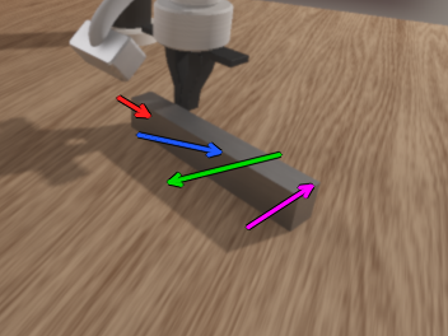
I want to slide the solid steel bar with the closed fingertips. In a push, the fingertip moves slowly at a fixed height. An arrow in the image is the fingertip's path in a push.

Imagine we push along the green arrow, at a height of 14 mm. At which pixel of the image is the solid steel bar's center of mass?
(209, 149)

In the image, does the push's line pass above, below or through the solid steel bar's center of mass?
Below it

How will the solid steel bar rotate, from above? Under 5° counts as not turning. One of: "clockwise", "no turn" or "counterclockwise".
clockwise
